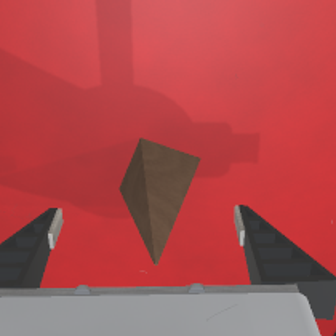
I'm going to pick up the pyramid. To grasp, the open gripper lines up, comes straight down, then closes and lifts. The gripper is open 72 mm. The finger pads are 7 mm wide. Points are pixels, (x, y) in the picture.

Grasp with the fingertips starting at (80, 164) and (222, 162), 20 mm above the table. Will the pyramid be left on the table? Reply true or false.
true
